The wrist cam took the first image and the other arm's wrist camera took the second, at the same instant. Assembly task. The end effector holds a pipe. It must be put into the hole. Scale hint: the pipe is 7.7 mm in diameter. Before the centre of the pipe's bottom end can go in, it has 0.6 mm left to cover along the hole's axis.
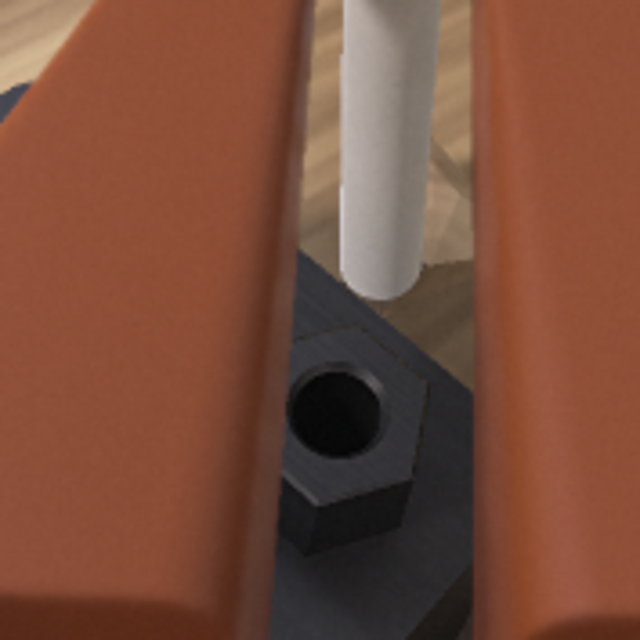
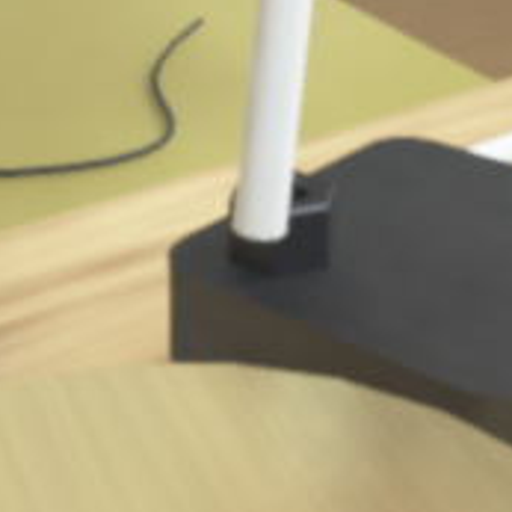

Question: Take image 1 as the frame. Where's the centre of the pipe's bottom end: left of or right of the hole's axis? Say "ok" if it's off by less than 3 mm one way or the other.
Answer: ok
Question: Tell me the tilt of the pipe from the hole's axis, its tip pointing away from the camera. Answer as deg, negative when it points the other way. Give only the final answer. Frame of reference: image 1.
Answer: 4.1
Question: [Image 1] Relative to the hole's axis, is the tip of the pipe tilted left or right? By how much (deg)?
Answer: Right, 5.3°
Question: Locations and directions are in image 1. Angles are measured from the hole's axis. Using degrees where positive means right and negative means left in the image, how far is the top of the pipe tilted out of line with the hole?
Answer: -5.3°
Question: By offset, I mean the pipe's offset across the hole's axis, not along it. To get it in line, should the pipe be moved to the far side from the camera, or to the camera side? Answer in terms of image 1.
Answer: To the camera side, 15.3 mm.
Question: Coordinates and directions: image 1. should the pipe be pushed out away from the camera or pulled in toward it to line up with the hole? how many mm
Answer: pulled in toward the camera, 15.3 mm
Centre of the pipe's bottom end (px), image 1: (380, 262)
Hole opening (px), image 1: (338, 409)
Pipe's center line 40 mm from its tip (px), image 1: (391, 21)
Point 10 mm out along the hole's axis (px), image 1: (351, 355)
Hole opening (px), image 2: (282, 189)
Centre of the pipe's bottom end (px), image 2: (258, 228)
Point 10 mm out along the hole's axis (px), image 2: (282, 129)
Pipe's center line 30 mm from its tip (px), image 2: (280, 30)
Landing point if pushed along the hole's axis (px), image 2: (258, 232)
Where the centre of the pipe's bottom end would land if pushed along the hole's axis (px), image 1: (379, 265)
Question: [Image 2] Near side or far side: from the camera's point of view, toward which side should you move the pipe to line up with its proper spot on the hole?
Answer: Far side
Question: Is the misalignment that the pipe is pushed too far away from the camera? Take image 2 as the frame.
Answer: No
